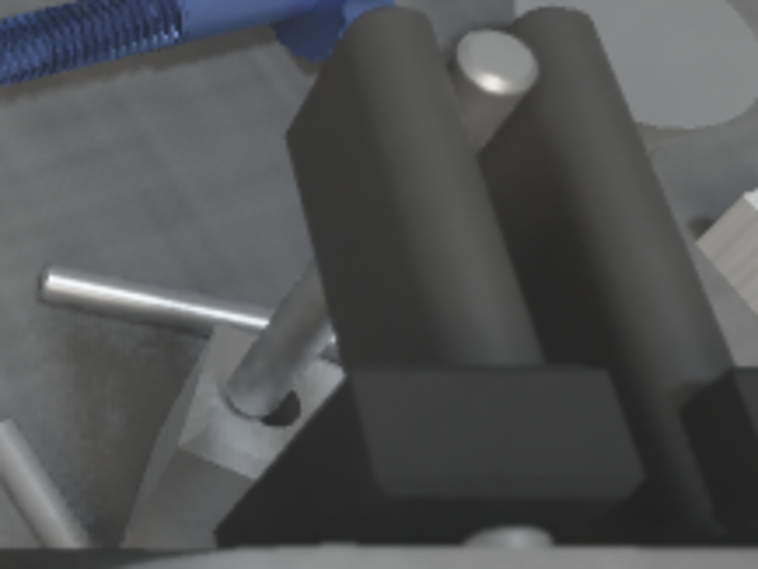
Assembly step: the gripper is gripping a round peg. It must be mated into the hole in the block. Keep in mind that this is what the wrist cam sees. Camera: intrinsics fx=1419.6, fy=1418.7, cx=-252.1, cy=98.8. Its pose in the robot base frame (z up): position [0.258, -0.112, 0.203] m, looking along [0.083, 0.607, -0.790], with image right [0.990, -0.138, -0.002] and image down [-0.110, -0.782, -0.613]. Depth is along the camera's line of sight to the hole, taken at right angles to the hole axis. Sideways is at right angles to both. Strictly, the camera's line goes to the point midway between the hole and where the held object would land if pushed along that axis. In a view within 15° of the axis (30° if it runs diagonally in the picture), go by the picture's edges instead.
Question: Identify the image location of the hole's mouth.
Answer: [273, 402]

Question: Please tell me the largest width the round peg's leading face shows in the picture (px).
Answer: 43 px

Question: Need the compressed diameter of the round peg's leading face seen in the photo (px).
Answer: 35 px

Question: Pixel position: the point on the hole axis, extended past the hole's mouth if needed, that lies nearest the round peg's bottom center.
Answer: [277, 396]

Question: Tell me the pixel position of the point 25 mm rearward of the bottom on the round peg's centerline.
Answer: [317, 305]

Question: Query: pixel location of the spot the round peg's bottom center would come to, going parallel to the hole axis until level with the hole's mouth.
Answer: [247, 400]

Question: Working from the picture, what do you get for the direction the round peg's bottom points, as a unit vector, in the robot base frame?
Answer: [0.01, 0.06, -1.00]

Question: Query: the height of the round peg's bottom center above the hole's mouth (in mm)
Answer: 1.8 mm

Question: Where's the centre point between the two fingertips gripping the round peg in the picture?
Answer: [425, 72]

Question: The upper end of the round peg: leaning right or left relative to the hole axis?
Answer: right

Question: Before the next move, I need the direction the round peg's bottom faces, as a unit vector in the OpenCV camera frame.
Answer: [0.00, 0.57, 0.82]

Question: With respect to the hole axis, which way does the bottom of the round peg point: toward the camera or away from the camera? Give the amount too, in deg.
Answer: away, 2.6 deg

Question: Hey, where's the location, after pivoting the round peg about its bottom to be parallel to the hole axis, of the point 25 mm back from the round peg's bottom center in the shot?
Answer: [314, 293]

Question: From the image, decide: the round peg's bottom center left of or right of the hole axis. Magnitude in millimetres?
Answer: left, 2.6 mm

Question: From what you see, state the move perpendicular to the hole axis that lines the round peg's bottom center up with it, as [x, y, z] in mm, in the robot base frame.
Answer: [3.1, -0.7, 0.0]

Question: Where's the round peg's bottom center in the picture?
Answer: [251, 394]

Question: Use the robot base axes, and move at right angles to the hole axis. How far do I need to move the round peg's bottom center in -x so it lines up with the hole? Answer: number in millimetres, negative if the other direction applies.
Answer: -3.1

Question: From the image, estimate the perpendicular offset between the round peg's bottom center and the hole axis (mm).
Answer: 3.1 mm
